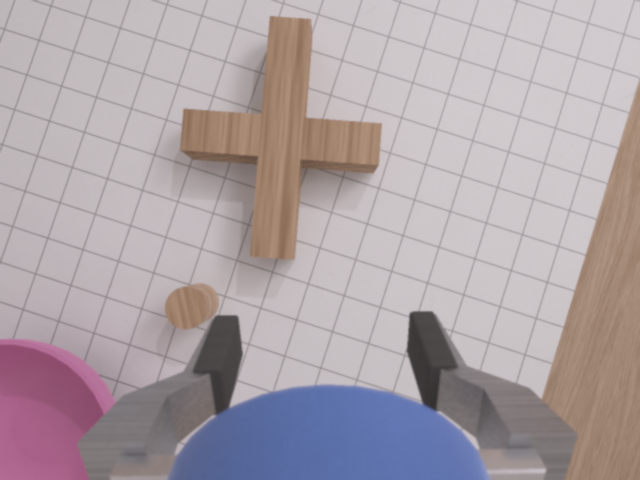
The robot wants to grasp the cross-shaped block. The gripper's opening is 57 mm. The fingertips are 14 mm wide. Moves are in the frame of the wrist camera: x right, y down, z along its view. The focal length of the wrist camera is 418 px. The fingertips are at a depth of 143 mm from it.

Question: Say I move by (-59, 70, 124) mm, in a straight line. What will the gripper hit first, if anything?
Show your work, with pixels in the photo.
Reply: Path of the gripper's tip: (324, 333) to (229, 399)
Height above the table: 157 mm to 31 mm
Nothing is in the way.
Answer: Nothing

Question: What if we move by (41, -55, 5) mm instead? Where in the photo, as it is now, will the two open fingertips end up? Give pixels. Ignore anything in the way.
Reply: (360, 177) and (521, 173)

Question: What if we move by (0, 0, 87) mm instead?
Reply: (271, 299) and (374, 297)
